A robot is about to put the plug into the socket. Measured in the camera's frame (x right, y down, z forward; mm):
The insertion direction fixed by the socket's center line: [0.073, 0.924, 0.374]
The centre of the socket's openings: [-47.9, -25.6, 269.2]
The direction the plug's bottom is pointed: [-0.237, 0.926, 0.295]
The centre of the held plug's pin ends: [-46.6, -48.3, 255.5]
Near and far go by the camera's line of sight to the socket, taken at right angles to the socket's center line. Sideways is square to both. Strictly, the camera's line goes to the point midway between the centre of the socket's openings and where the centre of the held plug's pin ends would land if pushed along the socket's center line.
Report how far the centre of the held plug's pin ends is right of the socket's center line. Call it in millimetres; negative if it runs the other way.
+2.4
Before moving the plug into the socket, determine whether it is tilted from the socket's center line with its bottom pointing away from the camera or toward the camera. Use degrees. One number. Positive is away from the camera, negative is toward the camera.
-1
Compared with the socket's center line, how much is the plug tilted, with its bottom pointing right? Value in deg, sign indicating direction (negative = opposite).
-18
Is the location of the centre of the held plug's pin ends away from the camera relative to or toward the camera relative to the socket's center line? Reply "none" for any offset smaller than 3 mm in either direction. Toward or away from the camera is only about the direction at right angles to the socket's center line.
toward
